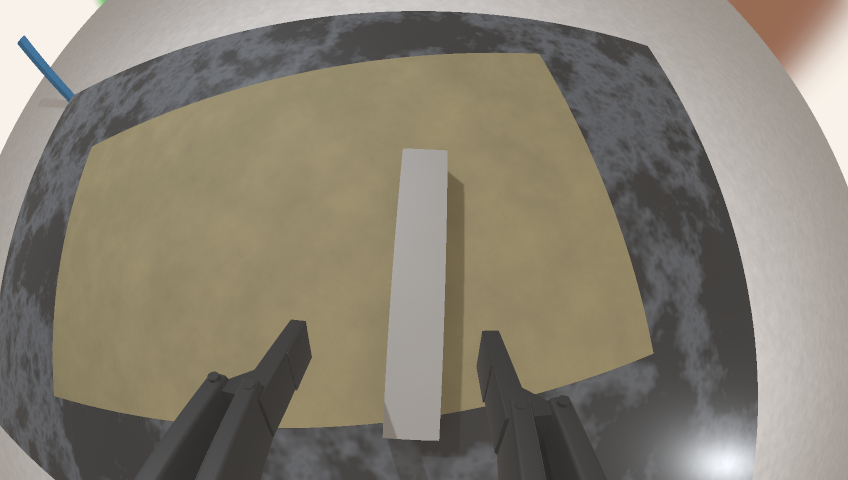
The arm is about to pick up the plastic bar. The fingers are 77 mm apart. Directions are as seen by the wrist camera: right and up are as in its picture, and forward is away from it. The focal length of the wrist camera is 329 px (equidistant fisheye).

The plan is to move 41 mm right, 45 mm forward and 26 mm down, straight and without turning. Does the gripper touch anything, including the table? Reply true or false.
true

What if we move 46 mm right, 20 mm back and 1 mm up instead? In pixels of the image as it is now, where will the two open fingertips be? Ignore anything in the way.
(407, 357) and (593, 353)

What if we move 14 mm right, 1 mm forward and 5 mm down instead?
(339, 352) and (509, 358)

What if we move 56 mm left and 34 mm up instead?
(205, 262) and (350, 273)

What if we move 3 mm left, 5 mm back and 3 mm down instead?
(299, 349) and (474, 360)
